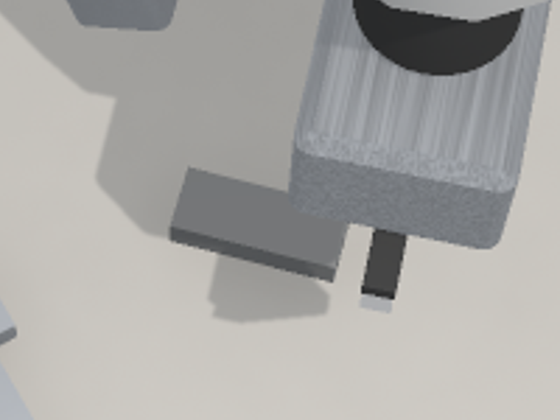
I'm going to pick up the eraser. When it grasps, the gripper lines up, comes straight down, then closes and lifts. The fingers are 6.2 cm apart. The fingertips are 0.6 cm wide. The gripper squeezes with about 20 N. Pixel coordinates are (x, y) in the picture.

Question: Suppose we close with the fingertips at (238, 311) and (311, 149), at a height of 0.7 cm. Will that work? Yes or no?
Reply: Yes
